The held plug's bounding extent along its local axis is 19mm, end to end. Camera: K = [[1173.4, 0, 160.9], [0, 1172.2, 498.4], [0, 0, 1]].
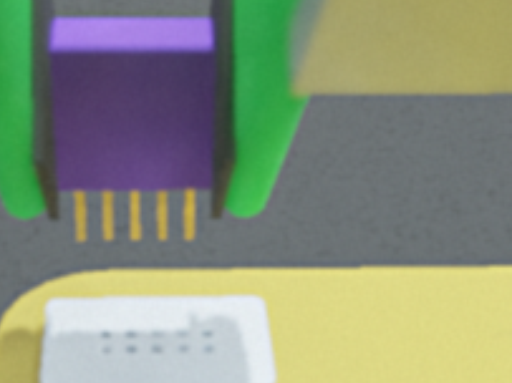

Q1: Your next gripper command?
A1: Move the held plug 2.0 mm to the right and 3.3 mm nearer to the camera. Then guide it straight in.
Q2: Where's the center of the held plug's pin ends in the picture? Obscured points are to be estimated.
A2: [135, 230]
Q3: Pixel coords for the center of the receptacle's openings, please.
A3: [156, 340]
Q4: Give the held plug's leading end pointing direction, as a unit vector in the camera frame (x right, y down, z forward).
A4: [0.00, 0.72, 0.69]
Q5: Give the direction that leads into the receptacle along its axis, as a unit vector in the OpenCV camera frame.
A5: [0.00, 0.72, 0.69]
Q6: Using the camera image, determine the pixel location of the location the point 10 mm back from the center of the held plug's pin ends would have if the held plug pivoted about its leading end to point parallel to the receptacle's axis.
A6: [133, 131]
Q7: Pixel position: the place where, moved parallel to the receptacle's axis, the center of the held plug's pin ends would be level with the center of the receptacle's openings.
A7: [136, 321]
